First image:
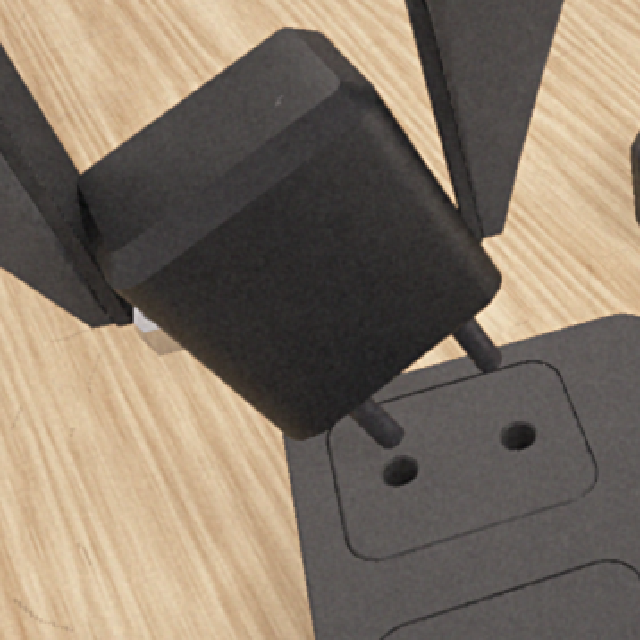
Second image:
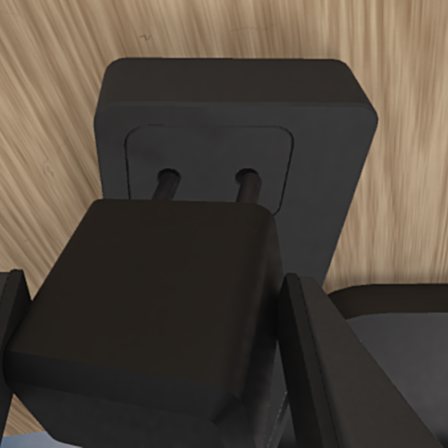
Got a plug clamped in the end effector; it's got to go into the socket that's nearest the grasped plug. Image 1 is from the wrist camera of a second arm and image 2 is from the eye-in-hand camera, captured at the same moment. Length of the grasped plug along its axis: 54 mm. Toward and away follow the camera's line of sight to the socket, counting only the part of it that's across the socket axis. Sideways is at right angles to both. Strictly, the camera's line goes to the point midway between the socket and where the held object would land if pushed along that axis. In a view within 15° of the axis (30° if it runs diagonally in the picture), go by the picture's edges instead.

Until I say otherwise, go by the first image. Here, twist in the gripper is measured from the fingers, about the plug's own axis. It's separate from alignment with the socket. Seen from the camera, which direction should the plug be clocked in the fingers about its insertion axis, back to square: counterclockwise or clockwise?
clockwise
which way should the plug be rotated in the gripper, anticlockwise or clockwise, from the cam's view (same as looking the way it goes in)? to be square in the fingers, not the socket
clockwise
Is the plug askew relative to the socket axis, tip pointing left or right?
Right
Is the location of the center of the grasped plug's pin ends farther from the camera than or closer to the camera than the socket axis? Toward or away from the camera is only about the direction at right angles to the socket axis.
Farther
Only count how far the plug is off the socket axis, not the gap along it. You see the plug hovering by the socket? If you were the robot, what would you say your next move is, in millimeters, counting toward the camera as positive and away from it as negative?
+6 mm
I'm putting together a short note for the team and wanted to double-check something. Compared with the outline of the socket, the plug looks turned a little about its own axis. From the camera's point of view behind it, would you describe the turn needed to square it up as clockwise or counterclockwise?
Clockwise
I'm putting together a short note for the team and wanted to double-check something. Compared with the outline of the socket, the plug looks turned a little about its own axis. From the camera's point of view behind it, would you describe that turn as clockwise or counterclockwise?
Counterclockwise
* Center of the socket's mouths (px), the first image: (459, 453)
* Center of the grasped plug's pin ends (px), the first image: (442, 400)
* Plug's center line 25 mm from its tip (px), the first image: (351, 297)
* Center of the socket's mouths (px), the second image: (207, 177)
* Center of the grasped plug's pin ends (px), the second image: (210, 178)
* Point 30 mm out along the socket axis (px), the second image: (216, 282)
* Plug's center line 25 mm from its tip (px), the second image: (179, 266)
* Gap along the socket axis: 7 mm
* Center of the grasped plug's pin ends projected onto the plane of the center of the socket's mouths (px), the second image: (208, 160)
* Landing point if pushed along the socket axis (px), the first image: (451, 428)
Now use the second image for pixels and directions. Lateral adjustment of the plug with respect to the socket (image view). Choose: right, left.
Left
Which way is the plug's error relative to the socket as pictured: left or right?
Right
